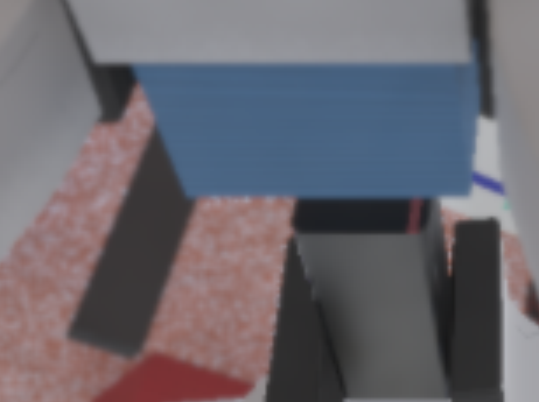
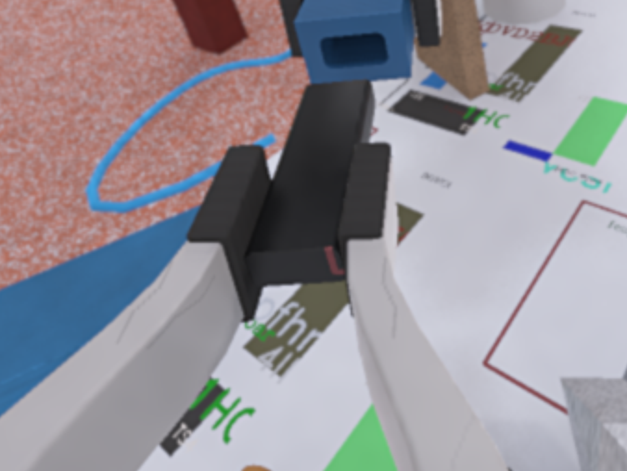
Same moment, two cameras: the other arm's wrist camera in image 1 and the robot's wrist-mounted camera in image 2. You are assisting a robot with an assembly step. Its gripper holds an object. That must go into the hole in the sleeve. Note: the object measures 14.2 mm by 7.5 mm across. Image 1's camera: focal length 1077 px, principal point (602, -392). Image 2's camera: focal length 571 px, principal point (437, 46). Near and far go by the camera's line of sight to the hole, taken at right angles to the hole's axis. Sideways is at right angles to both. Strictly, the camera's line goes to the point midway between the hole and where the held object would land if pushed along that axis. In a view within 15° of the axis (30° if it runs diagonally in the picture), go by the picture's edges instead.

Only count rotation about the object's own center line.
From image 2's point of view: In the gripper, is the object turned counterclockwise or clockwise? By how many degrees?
5° counterclockwise
